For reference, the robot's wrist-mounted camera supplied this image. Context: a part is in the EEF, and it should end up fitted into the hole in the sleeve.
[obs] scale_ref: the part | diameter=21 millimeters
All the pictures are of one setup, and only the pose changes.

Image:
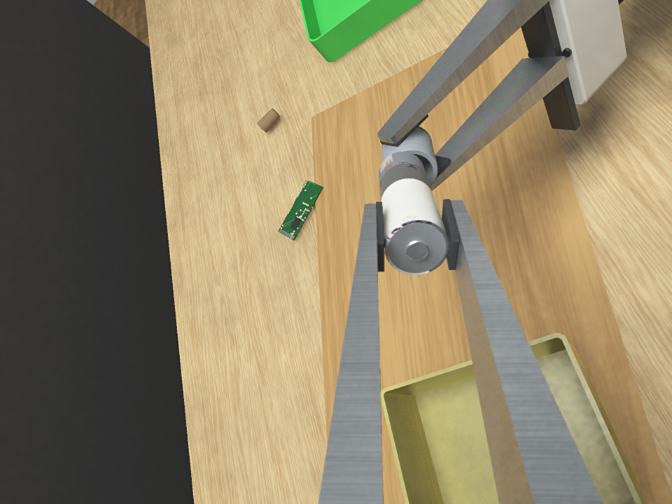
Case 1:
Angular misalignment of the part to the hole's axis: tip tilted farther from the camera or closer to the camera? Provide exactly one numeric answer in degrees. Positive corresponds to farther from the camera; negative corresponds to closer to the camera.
12.3

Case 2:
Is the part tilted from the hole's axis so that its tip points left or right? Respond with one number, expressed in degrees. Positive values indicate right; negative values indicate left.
-2.3

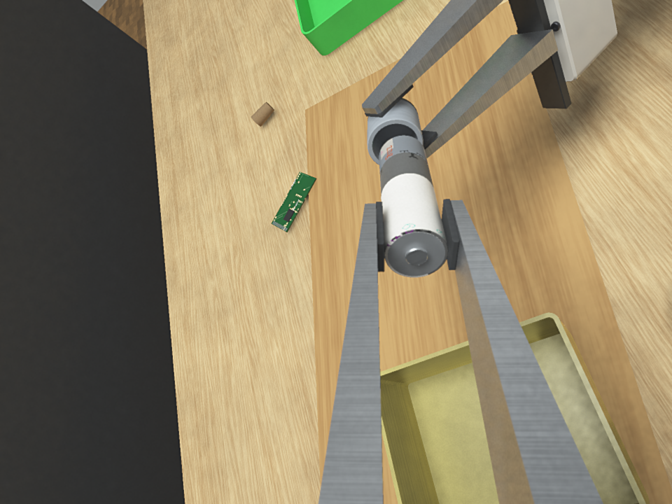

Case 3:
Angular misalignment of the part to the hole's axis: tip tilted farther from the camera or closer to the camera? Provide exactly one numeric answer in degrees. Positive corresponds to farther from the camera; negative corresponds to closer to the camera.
2.8

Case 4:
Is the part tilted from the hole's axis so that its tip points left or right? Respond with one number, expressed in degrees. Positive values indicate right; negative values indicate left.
-0.8

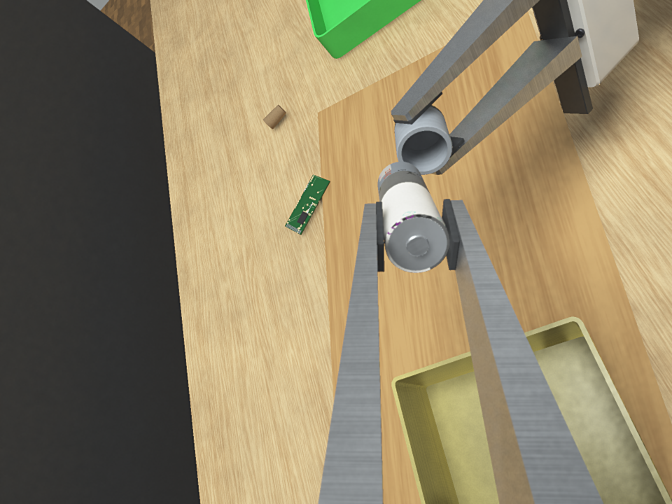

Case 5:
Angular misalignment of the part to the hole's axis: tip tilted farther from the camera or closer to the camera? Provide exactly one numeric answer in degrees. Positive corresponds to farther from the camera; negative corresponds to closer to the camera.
16.6

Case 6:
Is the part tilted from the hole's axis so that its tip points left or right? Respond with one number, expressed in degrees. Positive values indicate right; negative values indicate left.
-3.9

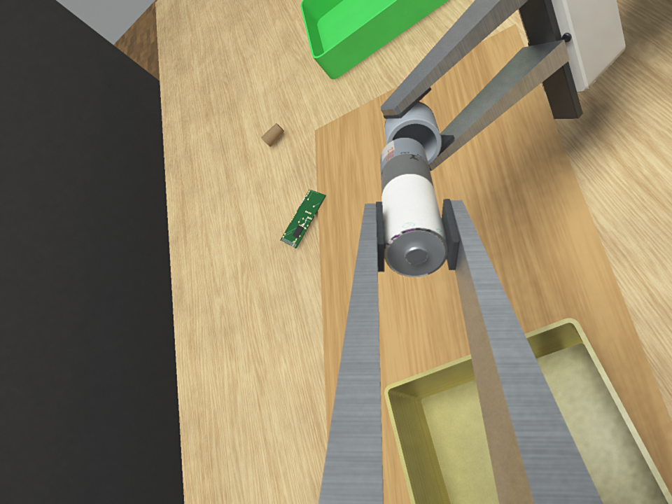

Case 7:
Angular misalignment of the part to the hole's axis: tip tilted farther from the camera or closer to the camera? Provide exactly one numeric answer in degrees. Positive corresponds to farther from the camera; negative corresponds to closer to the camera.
0.0

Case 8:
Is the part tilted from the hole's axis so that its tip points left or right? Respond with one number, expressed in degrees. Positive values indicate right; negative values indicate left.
0.0

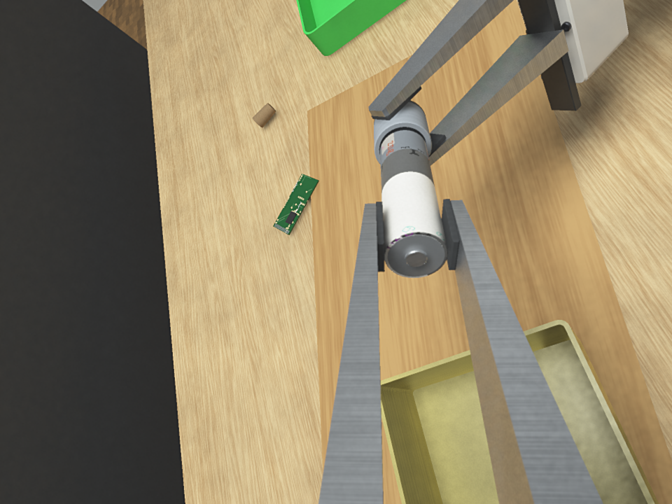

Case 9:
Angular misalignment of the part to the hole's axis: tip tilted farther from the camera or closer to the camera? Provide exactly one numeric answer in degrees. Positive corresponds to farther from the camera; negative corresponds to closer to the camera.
0.0

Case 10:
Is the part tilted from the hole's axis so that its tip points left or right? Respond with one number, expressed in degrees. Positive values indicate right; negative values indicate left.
0.0

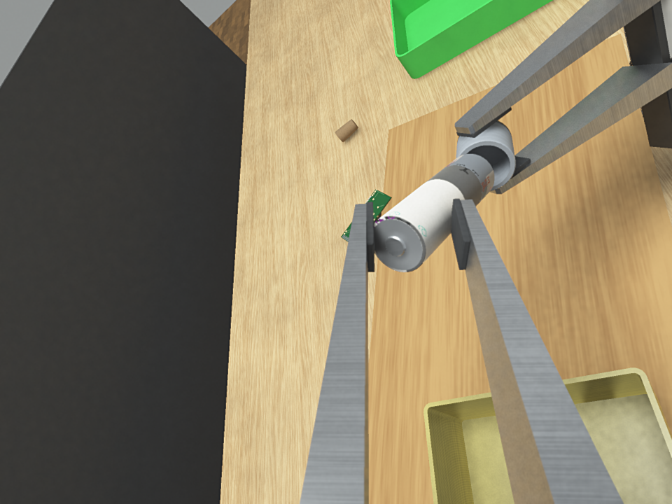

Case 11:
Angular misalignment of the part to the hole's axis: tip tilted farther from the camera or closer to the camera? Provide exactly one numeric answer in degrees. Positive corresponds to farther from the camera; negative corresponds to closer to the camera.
10.0

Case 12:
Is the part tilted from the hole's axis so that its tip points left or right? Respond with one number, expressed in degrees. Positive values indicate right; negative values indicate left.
19.3

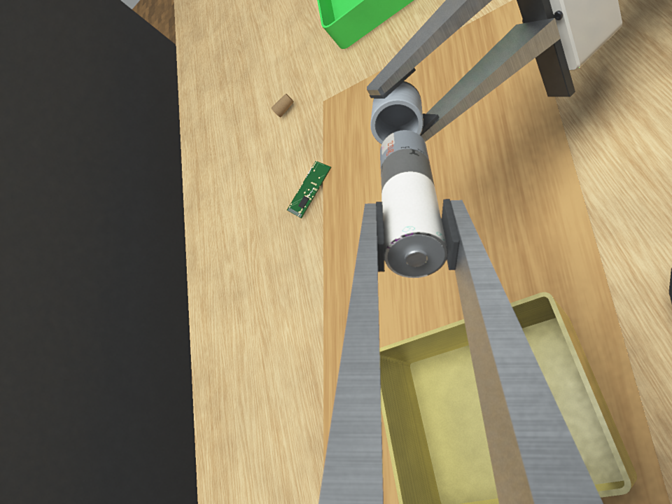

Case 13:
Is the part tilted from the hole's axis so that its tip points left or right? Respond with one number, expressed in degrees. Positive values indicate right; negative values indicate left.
-3.2

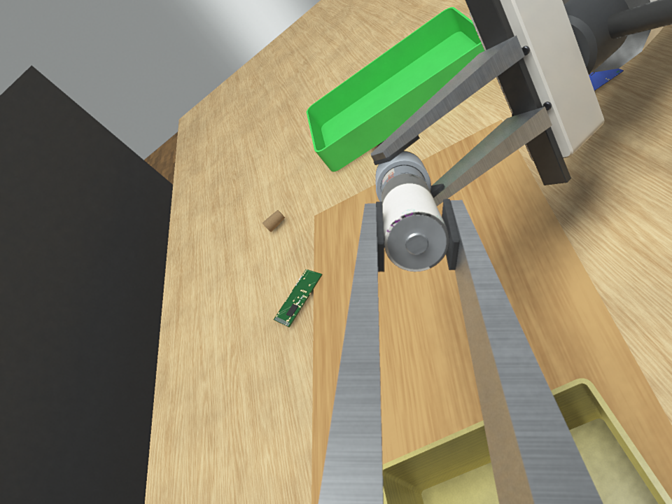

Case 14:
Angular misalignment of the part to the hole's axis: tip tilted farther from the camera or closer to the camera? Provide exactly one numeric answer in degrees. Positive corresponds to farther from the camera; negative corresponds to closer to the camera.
0.0

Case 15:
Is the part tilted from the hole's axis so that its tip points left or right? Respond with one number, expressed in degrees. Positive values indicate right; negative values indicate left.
0.1
